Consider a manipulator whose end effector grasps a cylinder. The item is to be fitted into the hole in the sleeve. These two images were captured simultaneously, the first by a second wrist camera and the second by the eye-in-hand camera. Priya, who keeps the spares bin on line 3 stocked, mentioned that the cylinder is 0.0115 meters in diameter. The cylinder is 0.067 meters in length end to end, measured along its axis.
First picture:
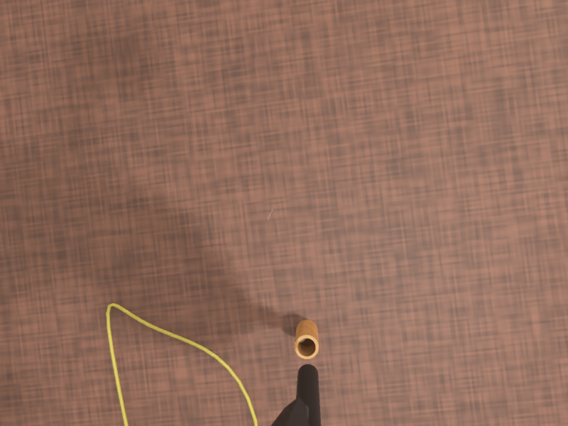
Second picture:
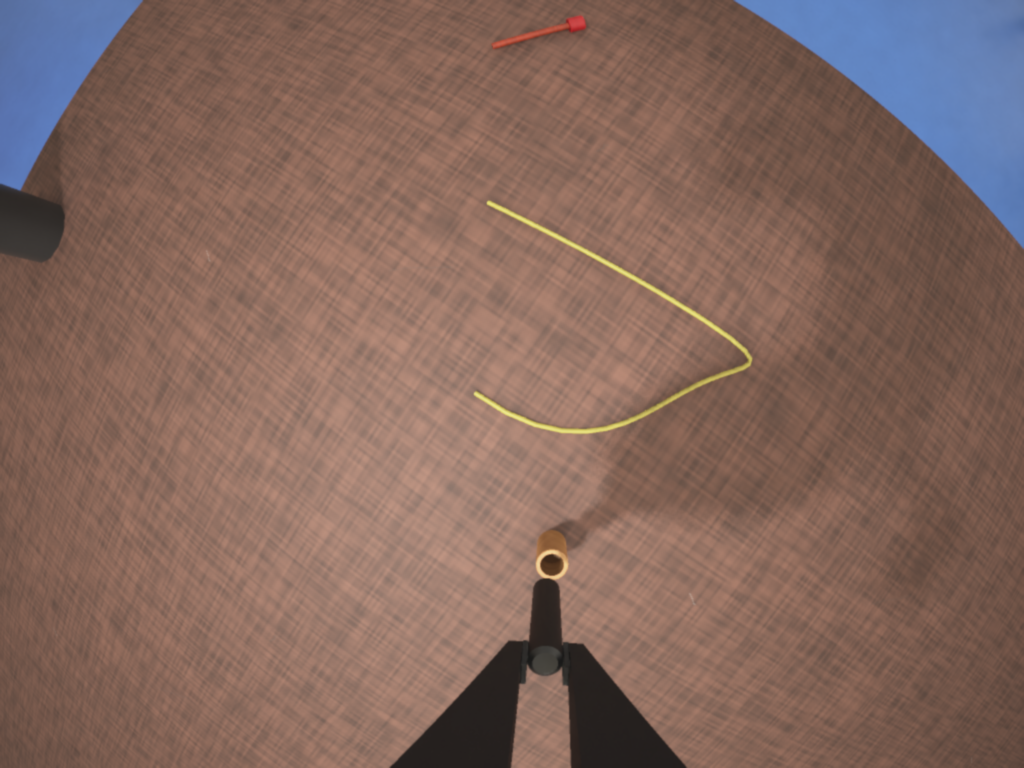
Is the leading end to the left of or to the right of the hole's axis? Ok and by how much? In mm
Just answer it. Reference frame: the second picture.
Left, 2.7 mm
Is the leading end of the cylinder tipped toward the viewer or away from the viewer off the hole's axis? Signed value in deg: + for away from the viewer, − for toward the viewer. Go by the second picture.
0.0
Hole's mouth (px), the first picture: (306, 347)
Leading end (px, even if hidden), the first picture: (308, 373)
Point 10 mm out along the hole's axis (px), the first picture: (306, 352)
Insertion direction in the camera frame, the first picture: [0.07, 0.01, 1.00]
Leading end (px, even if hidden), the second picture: (546, 588)
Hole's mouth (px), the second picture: (552, 564)
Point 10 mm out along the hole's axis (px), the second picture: (552, 571)
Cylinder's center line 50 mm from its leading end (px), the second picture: (545, 640)
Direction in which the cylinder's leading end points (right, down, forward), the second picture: [0.07, 0.01, 1.00]
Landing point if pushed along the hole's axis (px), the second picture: (546, 563)
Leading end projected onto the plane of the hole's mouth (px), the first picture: (308, 351)
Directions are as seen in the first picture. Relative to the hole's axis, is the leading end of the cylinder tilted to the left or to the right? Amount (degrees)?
0.0°
